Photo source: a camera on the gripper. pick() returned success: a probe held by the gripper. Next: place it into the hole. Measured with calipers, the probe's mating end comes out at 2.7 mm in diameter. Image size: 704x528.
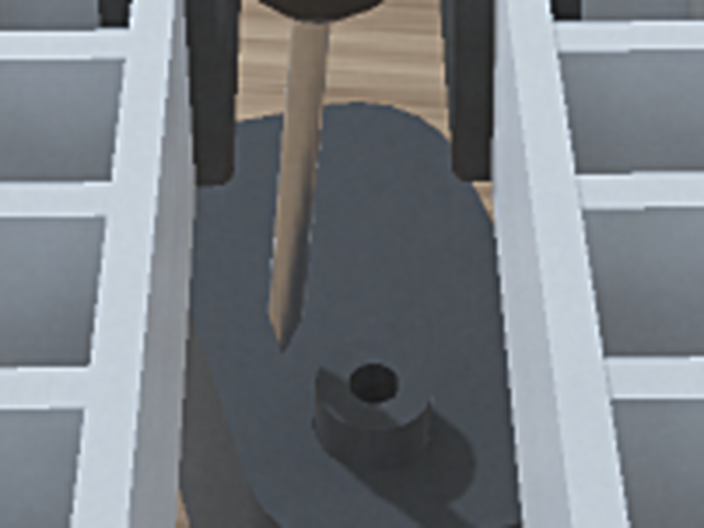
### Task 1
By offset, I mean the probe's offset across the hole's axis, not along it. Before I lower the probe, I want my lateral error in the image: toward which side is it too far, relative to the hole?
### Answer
The left.
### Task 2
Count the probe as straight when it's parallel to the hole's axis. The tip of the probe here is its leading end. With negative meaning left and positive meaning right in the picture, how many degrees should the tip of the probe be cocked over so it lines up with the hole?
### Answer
3°
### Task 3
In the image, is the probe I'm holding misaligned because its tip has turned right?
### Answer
No
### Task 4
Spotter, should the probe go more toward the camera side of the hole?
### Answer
Yes
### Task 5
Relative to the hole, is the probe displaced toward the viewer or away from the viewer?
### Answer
Away from the viewer
